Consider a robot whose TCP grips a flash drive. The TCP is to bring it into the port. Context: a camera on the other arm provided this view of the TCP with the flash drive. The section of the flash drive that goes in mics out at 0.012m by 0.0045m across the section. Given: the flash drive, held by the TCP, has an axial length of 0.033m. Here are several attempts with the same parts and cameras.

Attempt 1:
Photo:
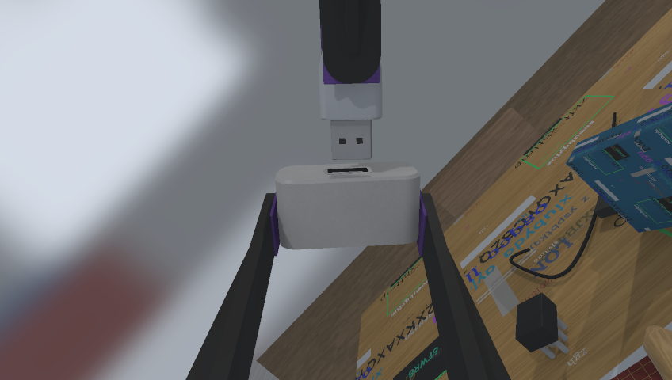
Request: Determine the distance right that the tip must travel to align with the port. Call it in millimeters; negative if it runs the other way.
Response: -2
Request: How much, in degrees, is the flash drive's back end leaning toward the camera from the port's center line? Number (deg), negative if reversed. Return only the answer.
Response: -6
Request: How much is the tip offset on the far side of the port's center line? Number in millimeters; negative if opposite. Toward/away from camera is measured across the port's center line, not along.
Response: -2
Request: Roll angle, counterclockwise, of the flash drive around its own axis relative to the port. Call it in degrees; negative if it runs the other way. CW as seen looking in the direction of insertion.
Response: -14
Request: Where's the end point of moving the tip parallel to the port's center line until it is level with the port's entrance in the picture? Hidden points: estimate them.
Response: (352, 172)

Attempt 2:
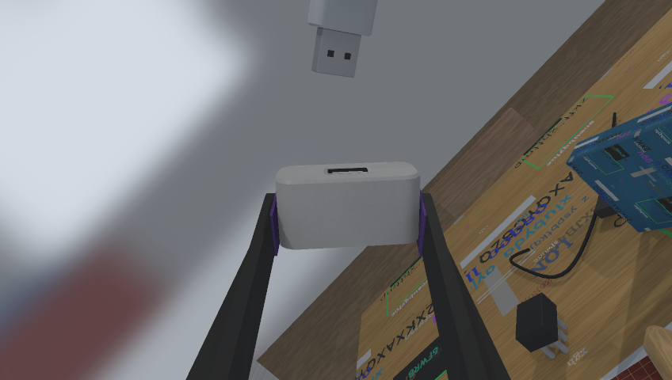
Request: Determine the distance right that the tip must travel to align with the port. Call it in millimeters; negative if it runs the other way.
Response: 4
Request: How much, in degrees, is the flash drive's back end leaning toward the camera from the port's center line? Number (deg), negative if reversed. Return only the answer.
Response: 2
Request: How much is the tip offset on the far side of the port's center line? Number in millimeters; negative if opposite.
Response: -2
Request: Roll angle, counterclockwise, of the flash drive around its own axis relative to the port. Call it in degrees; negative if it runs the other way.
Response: 21
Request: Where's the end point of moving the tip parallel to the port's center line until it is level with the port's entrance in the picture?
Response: (335, 172)

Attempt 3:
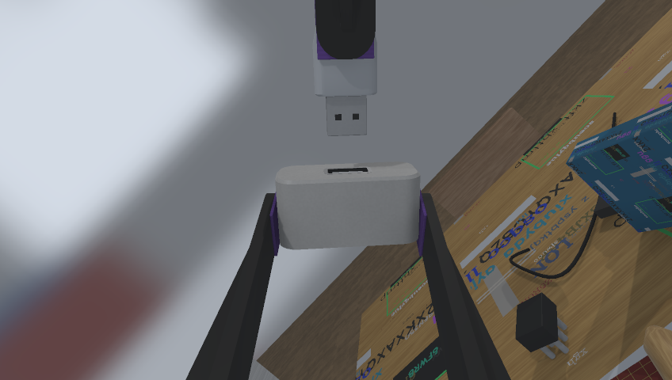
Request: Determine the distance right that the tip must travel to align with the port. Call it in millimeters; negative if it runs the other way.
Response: 0
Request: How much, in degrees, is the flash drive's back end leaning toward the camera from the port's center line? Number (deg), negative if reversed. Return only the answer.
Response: 0
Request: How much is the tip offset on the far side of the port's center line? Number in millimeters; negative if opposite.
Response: 0
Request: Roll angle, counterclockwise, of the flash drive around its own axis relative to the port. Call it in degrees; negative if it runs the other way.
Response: 0
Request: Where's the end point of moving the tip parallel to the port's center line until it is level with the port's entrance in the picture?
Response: (347, 170)

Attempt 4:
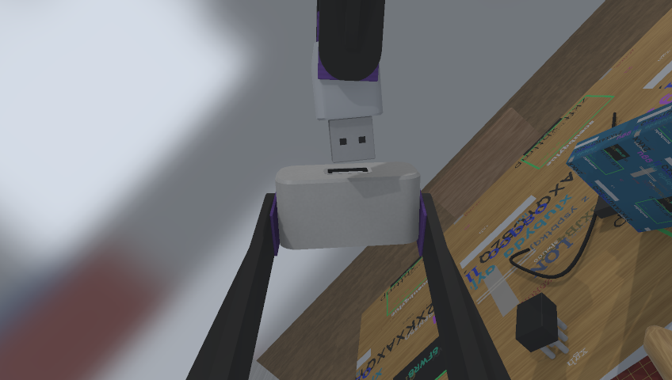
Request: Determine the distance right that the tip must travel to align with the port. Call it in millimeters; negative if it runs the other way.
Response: -2
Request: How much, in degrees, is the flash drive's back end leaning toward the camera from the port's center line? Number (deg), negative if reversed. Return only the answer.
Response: -8
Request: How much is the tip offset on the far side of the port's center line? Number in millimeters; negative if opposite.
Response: -13
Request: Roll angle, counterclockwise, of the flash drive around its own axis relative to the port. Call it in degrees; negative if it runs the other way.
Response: 2
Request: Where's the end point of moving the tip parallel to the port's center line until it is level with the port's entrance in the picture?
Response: (353, 181)

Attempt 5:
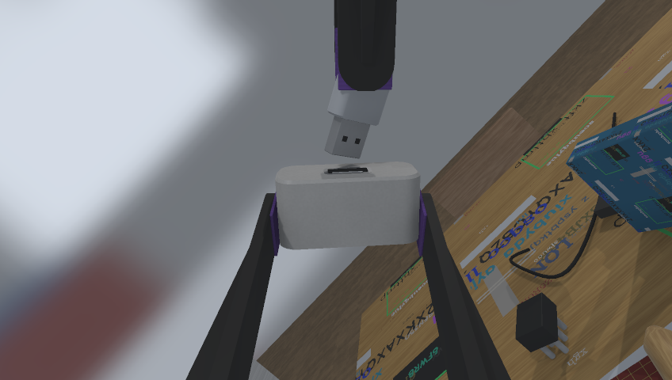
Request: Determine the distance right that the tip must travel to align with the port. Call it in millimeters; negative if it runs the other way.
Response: 2
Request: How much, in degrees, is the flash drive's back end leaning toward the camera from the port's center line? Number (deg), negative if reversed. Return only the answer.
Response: -3
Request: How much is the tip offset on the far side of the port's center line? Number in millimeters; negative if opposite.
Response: 6
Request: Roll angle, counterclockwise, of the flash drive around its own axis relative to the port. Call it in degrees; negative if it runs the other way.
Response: 32
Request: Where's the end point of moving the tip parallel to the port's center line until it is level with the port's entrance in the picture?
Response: (342, 165)

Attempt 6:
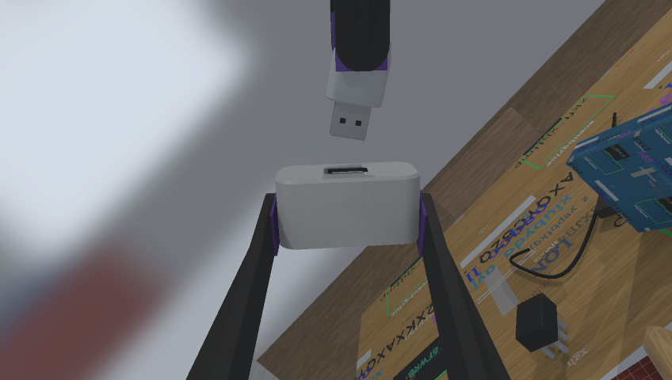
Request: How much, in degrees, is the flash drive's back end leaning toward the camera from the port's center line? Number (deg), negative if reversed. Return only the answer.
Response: 7
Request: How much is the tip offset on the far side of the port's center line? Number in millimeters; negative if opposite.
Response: 14
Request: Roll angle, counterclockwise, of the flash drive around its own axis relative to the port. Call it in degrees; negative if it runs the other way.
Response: 0
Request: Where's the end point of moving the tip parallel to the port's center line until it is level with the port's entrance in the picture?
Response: (347, 159)

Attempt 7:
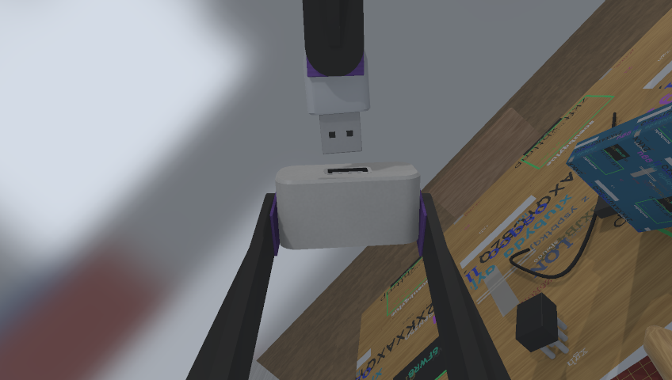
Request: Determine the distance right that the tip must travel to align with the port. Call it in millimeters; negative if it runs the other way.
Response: 2
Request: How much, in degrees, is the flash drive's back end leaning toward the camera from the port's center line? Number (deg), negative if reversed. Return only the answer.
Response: -2
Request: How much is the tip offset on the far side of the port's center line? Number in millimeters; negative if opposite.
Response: -2
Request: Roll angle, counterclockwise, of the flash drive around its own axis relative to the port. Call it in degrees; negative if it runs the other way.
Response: -3
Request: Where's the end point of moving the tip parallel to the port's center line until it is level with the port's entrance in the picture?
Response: (342, 172)

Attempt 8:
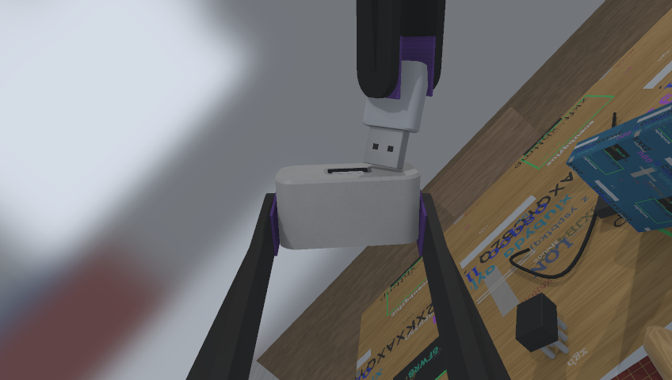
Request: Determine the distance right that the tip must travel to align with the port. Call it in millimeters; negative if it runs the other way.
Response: -11
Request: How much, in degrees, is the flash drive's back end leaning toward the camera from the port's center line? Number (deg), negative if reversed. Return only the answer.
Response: -14
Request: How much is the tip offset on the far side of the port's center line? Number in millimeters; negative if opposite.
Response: 1
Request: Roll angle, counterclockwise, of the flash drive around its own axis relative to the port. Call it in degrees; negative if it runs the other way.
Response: -38
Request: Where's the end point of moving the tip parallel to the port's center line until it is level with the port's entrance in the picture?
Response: (382, 169)
